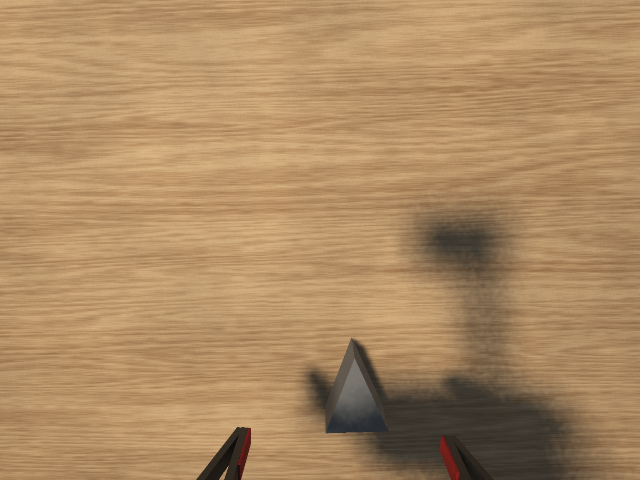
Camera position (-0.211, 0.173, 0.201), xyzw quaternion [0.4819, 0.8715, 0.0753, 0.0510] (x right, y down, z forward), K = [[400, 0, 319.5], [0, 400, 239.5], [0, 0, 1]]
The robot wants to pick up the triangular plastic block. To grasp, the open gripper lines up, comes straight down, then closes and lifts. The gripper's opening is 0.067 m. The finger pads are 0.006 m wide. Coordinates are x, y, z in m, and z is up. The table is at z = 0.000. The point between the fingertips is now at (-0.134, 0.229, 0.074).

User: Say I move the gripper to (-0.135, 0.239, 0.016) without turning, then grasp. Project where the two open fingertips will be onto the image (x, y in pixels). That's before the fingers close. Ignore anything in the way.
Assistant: (289, 367) and (424, 372)

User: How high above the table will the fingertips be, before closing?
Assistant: 0.016 m

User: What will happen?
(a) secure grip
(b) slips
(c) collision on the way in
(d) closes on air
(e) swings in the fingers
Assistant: a
